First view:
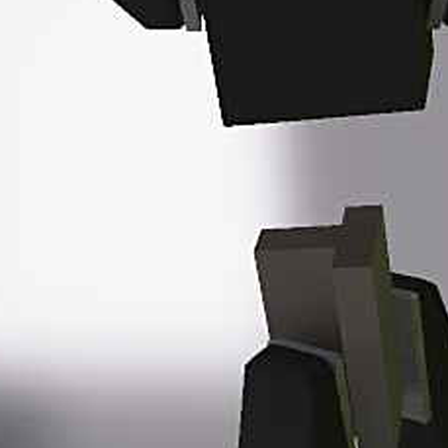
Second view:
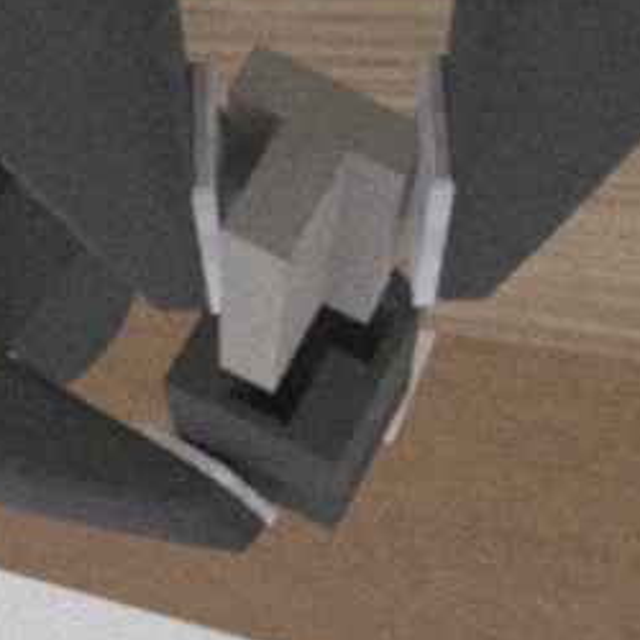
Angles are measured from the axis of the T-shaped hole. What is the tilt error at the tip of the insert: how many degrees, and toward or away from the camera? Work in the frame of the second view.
3.0° away from the camera

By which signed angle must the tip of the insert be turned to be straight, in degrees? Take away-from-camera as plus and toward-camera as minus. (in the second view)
-3.0°

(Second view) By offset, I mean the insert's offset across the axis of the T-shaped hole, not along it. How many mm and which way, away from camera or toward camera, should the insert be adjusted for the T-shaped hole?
6.8 mm away from the camera.

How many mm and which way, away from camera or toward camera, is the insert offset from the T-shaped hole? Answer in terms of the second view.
6.8 mm toward the camera.

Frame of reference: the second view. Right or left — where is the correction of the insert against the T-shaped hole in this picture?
Right

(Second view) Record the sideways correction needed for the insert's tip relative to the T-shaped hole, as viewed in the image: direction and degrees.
Right, 3.9°

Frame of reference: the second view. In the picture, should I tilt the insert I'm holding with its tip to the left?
No

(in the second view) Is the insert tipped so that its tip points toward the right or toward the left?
Its tip points toward the left.
